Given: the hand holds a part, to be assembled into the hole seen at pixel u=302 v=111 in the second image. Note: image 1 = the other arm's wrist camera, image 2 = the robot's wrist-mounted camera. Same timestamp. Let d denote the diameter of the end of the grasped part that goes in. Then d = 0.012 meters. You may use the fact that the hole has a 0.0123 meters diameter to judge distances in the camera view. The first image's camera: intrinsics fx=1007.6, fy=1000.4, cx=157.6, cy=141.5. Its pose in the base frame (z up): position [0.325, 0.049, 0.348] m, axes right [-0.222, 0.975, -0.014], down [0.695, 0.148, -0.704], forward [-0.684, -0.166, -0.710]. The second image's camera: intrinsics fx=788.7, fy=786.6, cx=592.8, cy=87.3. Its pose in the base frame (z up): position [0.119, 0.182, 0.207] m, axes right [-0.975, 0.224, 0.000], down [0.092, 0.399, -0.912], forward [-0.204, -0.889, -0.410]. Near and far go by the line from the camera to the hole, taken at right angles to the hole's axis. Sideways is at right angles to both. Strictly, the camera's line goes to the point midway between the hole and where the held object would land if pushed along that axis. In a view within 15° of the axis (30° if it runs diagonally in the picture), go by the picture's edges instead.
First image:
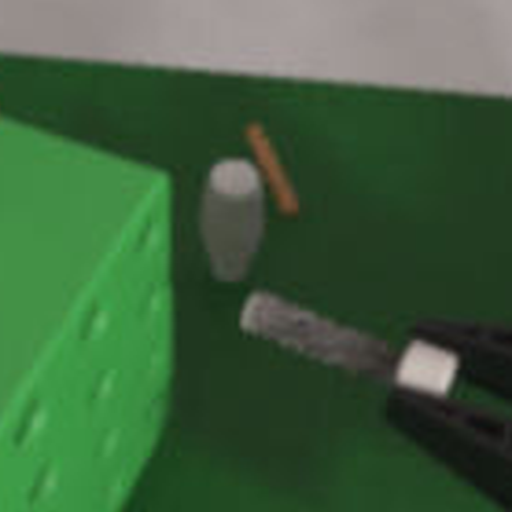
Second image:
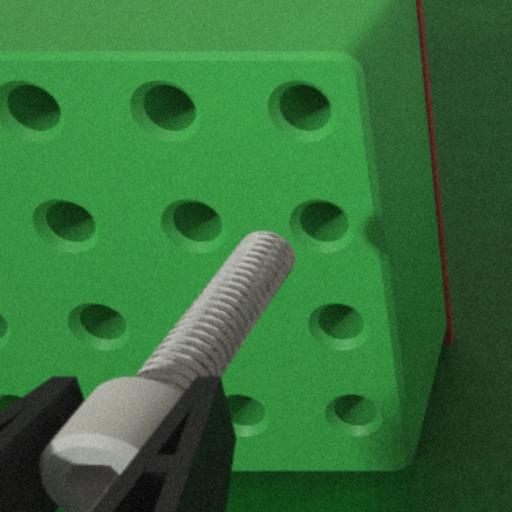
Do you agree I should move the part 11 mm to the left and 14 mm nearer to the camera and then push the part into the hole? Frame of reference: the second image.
No. Tilt the part's rear end 3° to the right, pivoting on its tip. Then make that move, and guide it straight in.

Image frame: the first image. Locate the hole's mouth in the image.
[149, 236]

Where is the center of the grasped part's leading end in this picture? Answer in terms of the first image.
[250, 309]

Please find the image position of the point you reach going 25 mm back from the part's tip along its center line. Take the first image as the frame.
[332, 343]

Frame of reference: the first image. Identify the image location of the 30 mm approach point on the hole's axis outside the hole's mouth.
[247, 272]

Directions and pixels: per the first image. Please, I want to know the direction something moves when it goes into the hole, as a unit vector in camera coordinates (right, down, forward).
[-0.90, -0.30, 0.32]

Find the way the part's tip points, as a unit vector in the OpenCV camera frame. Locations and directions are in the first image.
[-0.88, -0.32, 0.35]

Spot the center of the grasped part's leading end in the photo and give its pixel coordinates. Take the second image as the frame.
[268, 253]

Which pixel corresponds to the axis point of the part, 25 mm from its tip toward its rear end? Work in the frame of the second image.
[209, 334]

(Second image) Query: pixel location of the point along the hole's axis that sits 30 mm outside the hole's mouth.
[252, 176]

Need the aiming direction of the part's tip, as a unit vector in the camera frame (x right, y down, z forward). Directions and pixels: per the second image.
[0.05, -0.39, 0.92]

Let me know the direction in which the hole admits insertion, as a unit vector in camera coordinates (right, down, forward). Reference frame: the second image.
[0.00, -0.41, 0.91]

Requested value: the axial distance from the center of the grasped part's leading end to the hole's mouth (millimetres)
32

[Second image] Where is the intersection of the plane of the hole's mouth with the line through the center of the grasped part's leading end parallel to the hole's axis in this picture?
[316, 176]

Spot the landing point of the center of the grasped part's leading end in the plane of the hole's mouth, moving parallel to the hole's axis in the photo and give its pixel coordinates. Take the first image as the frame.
[151, 272]

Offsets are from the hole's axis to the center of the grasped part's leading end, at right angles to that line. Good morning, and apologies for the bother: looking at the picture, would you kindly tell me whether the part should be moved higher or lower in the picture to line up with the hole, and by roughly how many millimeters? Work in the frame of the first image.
Higher, by 9 mm

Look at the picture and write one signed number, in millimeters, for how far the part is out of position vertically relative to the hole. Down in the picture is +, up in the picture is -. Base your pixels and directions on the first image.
+9 mm
